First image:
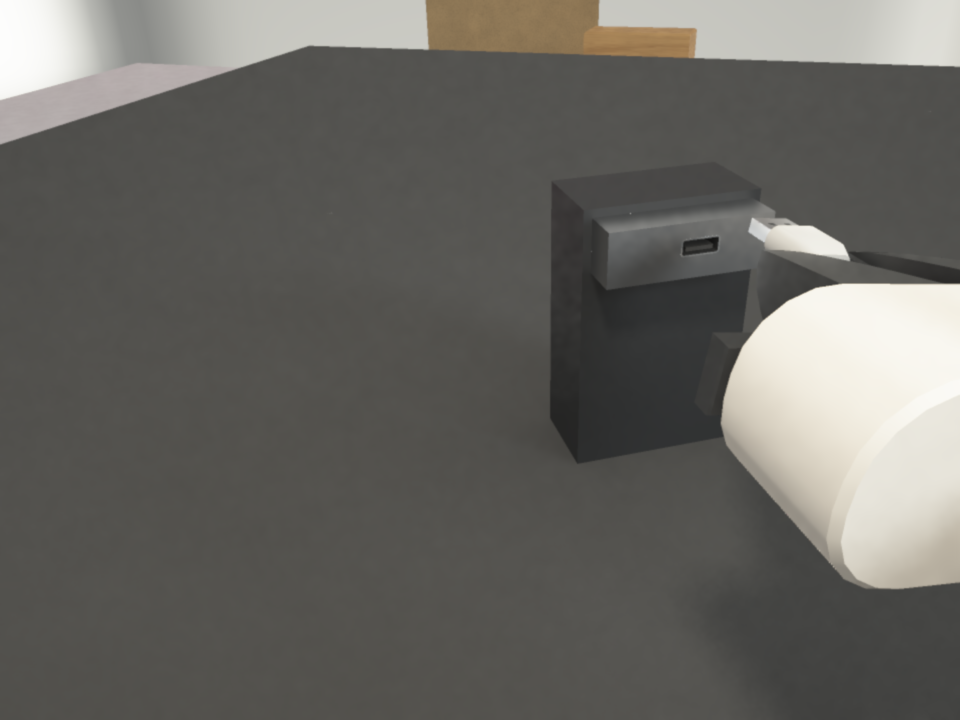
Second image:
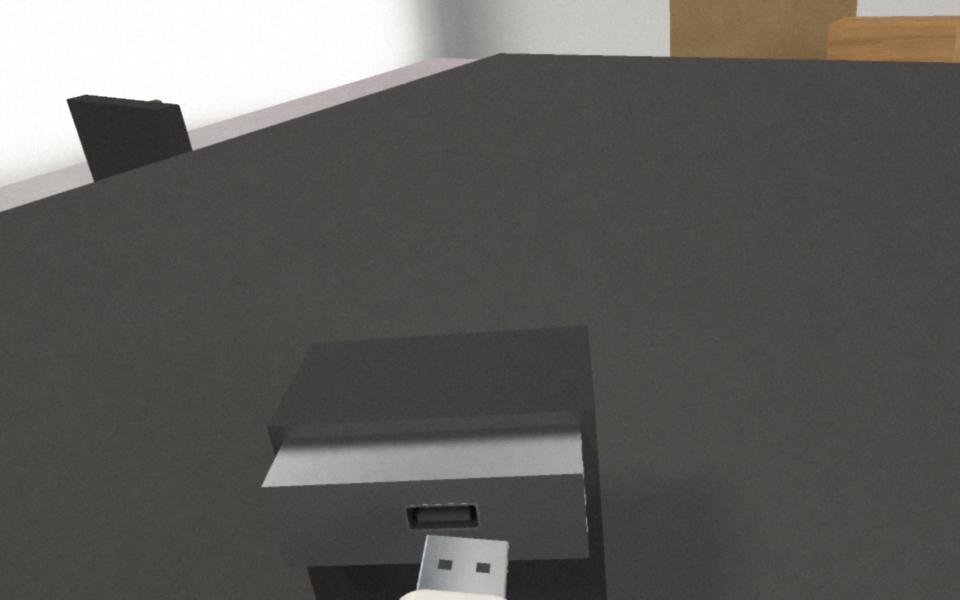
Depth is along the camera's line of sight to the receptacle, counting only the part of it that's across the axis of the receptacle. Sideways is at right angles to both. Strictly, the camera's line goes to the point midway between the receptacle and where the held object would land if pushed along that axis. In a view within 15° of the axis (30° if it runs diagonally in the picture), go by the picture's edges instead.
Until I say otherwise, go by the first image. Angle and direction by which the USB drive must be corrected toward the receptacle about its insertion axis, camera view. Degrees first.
9° counterclockwise
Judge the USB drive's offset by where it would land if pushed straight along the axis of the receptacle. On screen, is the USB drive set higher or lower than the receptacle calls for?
higher
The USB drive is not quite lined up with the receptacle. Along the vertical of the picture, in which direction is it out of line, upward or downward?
Upward
